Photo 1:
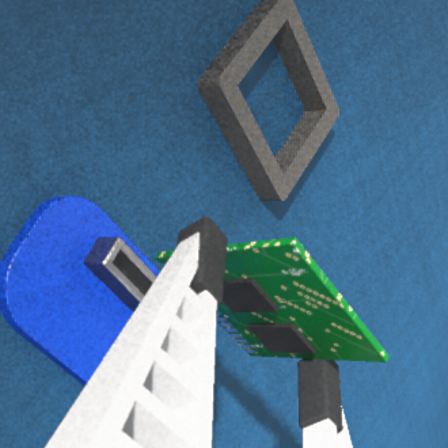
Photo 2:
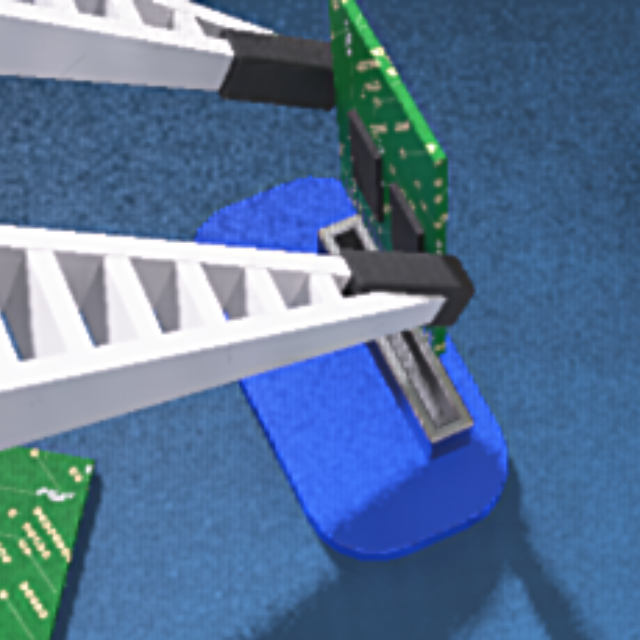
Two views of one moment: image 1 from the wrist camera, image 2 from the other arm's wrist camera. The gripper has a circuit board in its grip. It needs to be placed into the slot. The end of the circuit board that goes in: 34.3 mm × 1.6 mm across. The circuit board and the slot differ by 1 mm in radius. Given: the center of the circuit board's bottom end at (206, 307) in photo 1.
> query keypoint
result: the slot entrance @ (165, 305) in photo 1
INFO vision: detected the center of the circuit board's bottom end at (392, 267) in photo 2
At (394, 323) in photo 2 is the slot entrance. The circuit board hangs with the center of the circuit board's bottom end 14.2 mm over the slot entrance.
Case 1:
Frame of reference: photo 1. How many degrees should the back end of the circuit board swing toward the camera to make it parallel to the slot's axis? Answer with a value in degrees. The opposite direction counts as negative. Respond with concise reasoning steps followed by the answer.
If it were straight, the circuit board would be seen about 48° from end-on
It's seen about 41° from end-on
Its back end leans 48 - 41 = 7° toward the camera, so its leading end points away from the camera
Answer: -7
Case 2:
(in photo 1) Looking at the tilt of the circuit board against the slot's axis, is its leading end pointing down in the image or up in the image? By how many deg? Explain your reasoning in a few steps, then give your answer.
Leading end at (206, 307)
30 mm back along its center line: (309, 304)
If it were straight, that would be at (321, 318)
The difference has a component of 11.9 px up in the image
At about 5.23 px/mm, that's 11.9 / 5.23 = 2.3 mm
Its back end leans asin(2.3 / 30) = 4° that way, so its leading end points down in the image
Answer: 4° down
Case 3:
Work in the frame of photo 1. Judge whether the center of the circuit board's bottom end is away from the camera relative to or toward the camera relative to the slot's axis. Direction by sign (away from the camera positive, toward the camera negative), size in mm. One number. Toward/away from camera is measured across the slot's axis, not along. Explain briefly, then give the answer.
Photo 1: leading end at (206, 307), slot at (165, 305)
Photo 2: leading end at (392, 267), slot at (394, 323)
Let g be the gap along the axis, d the offset away from photo 1's camera, and s the offset downward in photo 1
s ≈ -0.4 mm
In photo 1 it looks 9.0 mm out along the axis: 0.7 g + 0.71 d = 9.0
In photo 2 it looks 7.9 mm out along the axis: 0.5 g - 0.4 d - 0.77 s = 7.9
Solving: g = 14.2 mm, d = -1.3 mm
Answer: -1.3
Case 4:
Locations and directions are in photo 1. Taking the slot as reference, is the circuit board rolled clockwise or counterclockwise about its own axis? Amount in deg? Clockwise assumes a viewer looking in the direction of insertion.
3° clockwise
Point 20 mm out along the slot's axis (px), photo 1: (230, 311)
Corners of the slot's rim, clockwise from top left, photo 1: (121, 249), (209, 341), (203, 353), (113, 262)
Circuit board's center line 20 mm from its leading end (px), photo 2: (388, 169)
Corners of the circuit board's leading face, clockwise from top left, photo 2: (342, 186), (352, 182), (446, 354), (435, 357)
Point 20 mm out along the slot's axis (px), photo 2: (401, 252)
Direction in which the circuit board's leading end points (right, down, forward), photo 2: [0.05, 0.43, 0.90]
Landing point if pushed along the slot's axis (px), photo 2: (388, 317)
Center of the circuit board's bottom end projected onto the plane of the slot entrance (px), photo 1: (161, 302)
